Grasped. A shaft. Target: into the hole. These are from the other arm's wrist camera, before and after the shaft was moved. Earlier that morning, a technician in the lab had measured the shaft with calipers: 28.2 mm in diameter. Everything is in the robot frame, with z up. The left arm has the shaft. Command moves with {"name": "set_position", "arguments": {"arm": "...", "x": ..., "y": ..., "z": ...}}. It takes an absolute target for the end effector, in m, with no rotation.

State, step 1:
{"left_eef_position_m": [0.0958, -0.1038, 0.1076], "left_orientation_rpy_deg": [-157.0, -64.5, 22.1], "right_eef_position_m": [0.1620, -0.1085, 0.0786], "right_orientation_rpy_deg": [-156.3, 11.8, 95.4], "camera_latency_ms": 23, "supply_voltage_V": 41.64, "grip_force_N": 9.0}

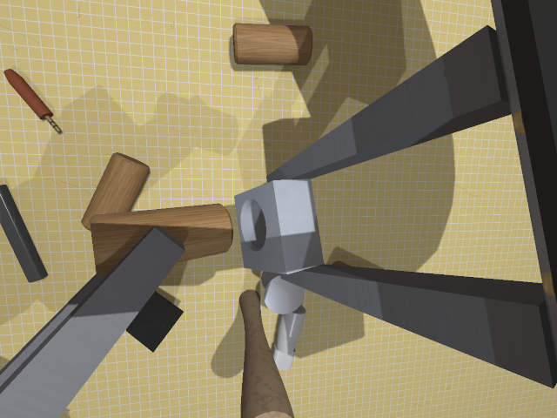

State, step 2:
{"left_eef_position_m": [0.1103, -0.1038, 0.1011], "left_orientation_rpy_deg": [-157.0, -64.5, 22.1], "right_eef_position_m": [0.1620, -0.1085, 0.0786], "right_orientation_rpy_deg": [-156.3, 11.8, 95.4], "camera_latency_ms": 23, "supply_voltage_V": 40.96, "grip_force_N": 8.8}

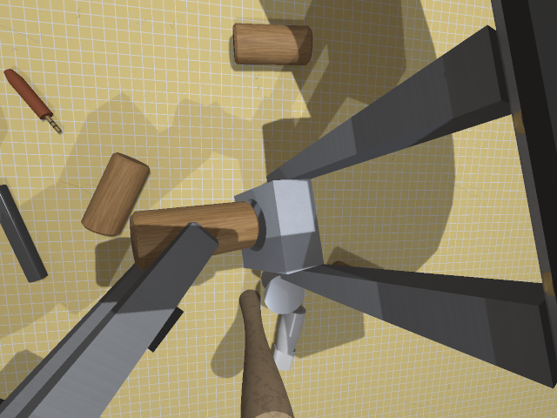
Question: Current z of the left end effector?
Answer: 0.1011 m
